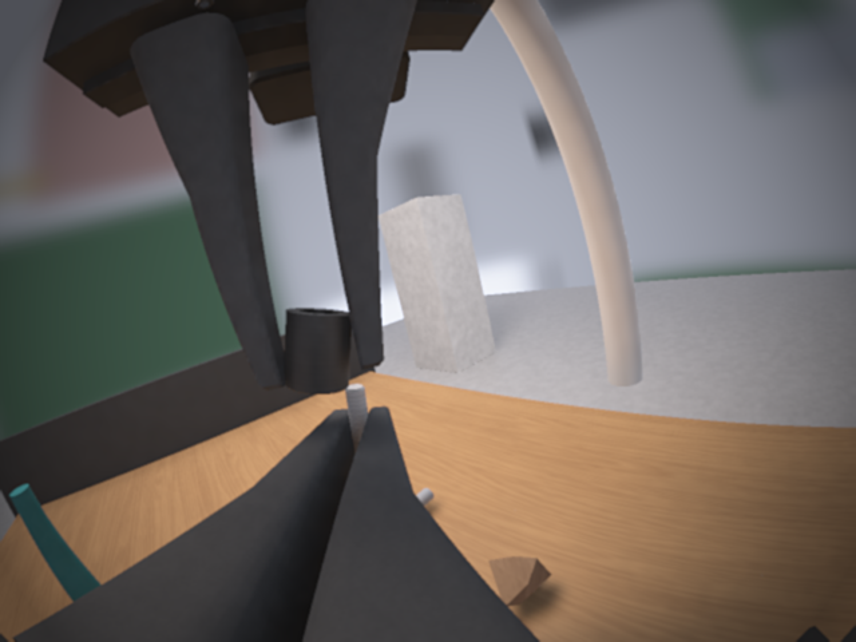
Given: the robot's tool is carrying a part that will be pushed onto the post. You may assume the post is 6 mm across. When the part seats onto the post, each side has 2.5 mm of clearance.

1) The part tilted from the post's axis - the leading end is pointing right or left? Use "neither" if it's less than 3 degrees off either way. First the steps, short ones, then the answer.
Leading end at (316, 384)
20 mm back along its center line: (319, 312)
If it were straight, that would be at (306, 312)
The difference has a component of 12.8 px right
At about 3.71 px/mm, that's 12.8 / 3.71 = 3.5 mm
Its tail end leans asin(3.5 / 20) = 10° that way, so its leading end points left
Answer: Left
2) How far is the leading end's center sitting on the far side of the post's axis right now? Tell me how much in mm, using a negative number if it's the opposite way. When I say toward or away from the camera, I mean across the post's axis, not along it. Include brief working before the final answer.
Leading end at (316, 384), post at (354, 386)
Gap along the axis ≈ 4.1 mm
Pushed straight on, it lands at (319, 398)
Its miss has a component of 6.3 px towards the camera
Scale that way ≈ 1.14 px/mm
Offset = 6.3 / 1.14 = 5.5 mm
Answer: -5.5
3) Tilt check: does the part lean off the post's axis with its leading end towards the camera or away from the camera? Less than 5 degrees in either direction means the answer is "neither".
neither
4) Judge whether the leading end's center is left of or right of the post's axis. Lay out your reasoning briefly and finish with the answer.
Leading end at (316, 384), post at (354, 386)
Gap along the axis ≈ 4.1 mm
Pushed straight on, it lands at (319, 398)
Its miss has a component of 36.8 px left
Scale that way ≈ 3.45 px/mm
Offset = 36.8 / 3.45 = 10.7 mm
Answer: Left
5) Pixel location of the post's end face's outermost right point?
(362, 385)
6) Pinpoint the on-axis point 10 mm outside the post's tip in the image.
(350, 354)
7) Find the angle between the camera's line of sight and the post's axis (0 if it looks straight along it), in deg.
71 degrees
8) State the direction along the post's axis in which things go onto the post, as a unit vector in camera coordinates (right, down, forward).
[0.08, 0.98, 0.16]
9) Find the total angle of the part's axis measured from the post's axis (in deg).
10 degrees
